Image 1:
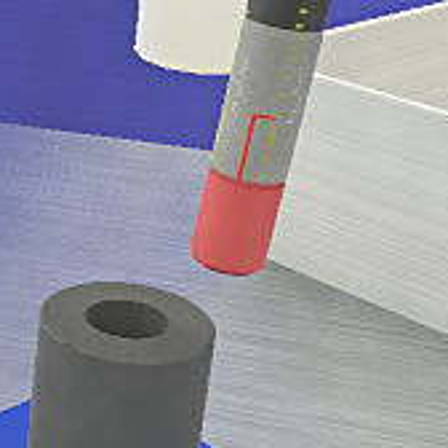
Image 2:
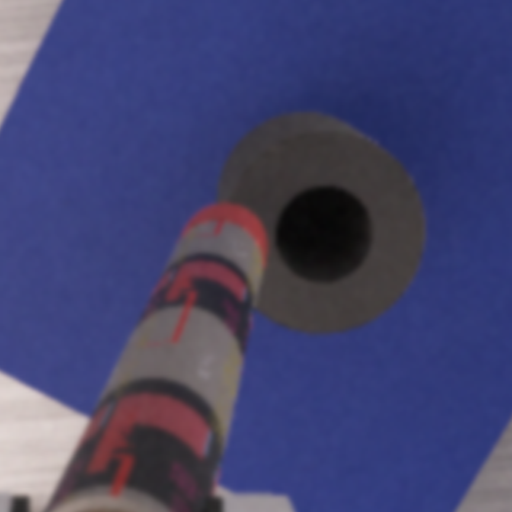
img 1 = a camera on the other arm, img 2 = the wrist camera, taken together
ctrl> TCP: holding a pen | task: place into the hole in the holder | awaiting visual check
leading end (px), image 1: (225, 263)
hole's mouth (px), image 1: (126, 318)
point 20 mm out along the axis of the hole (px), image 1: (141, 198)
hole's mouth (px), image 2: (323, 234)
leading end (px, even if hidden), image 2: (224, 245)
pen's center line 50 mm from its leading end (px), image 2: (194, 330)
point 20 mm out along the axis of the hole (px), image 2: (336, 254)
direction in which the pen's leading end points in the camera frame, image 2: [0.13, -0.31, 0.94]
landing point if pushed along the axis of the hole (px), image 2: (222, 233)
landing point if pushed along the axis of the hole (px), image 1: (214, 338)

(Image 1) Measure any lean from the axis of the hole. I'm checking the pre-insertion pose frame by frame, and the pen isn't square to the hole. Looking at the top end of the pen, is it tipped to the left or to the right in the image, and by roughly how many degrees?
To the right, about 5°

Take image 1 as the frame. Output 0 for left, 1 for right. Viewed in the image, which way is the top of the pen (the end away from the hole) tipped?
1

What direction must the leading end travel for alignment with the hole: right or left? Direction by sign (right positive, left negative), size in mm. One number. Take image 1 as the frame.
-13.1

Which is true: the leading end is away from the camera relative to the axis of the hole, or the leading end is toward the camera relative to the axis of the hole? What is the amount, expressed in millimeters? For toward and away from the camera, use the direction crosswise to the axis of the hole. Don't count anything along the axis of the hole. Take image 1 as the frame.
toward, 2.3 mm

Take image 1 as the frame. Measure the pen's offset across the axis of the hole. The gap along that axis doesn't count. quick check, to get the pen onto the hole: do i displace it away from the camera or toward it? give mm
away from the camera, 2.3 mm

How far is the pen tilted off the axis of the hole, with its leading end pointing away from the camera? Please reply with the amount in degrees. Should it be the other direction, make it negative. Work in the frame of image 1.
-2

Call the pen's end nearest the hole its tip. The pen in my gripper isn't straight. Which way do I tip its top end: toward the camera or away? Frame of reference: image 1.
Toward the camera.

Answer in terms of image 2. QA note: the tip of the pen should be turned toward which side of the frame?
Left

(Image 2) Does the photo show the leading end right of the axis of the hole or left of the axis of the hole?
left

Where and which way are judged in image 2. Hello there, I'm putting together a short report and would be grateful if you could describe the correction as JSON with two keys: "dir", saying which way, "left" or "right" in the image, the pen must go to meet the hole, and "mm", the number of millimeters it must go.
{"dir": "right", "mm": 13.3}
